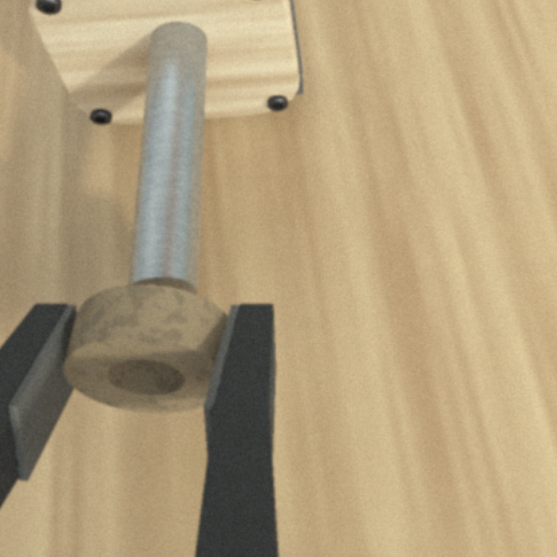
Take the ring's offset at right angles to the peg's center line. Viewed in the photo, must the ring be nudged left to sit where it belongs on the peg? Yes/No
No

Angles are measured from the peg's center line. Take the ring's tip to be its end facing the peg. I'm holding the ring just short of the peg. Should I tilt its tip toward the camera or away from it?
Toward the camera.

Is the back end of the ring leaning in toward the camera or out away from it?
toward

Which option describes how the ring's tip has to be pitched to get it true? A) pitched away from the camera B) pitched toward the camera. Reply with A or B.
B

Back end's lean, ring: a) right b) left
b

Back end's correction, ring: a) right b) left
a

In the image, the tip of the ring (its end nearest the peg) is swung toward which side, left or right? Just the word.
right
